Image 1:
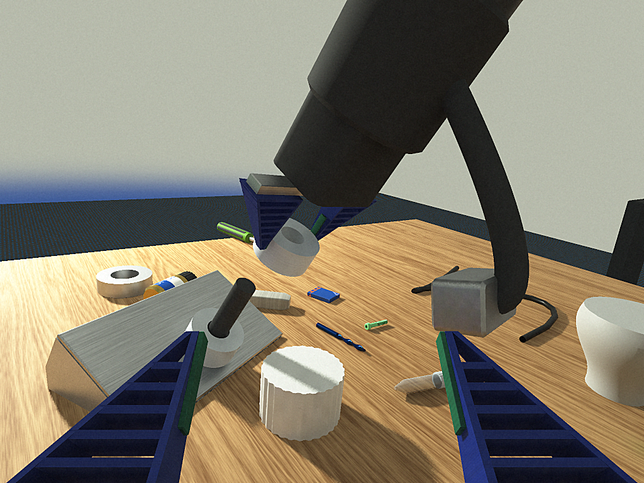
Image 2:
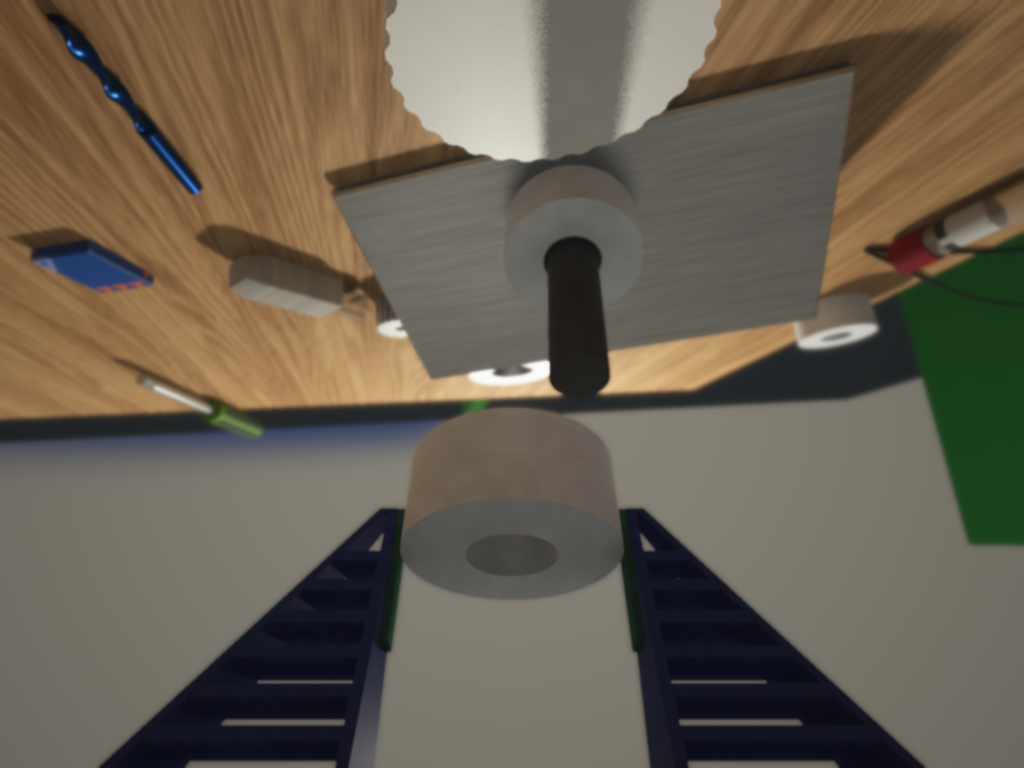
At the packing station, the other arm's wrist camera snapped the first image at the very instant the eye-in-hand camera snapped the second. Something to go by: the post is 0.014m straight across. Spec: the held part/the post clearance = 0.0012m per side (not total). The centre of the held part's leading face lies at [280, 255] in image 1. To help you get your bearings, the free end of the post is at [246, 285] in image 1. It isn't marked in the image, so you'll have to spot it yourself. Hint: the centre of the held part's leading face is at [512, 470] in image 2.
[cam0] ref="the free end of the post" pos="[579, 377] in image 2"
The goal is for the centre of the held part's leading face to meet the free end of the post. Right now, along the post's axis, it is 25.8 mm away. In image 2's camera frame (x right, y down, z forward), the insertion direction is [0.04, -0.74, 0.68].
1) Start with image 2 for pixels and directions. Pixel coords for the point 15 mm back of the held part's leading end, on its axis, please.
[512, 540]
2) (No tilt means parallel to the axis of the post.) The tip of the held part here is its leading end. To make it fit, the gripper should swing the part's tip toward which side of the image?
Right
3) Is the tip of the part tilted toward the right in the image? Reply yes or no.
no
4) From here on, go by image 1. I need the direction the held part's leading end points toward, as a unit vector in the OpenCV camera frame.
[-0.49, 0.74, 0.47]
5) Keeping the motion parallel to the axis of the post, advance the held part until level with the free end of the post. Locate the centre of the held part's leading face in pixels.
[262, 283]
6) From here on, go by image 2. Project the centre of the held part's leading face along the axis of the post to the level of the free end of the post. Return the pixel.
[516, 374]
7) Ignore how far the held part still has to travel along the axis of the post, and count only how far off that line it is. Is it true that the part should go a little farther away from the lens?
Yes
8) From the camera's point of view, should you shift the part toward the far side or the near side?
The far side
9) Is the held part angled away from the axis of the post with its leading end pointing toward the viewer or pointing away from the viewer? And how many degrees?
0°
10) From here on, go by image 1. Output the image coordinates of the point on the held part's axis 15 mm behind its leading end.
[290, 238]
